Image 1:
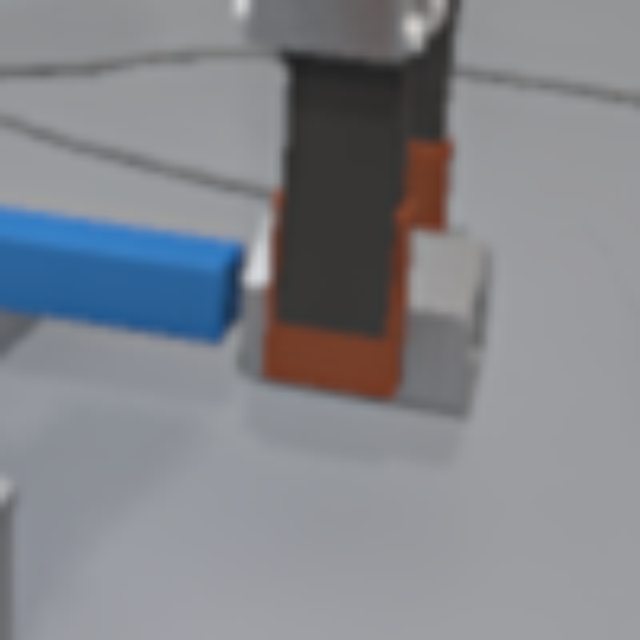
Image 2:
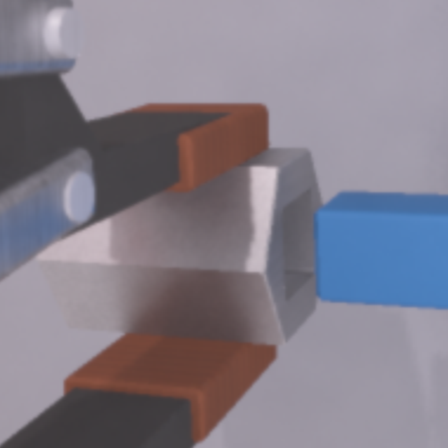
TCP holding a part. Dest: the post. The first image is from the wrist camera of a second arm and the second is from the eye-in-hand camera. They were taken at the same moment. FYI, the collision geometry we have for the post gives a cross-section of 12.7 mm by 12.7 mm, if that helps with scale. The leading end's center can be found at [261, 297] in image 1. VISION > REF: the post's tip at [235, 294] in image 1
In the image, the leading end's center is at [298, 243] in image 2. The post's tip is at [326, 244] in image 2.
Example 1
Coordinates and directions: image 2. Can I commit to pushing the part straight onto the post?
Yes. It's lined up and straight, so push it straight on.
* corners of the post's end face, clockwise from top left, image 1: [247, 247], [243, 314], [223, 341], [227, 272]
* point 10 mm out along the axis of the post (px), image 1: [299, 304]
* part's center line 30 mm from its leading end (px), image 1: [458, 328]
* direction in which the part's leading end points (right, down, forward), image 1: [-0.96, -0.12, 0.25]
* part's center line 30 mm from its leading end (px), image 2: [105, 233]
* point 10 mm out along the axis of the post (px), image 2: [258, 240]
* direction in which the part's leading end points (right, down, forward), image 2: [0.96, 0.00, -0.29]
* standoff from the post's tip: 4.0 mm
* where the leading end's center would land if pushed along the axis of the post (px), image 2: [326, 244]
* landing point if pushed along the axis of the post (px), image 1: [235, 293]
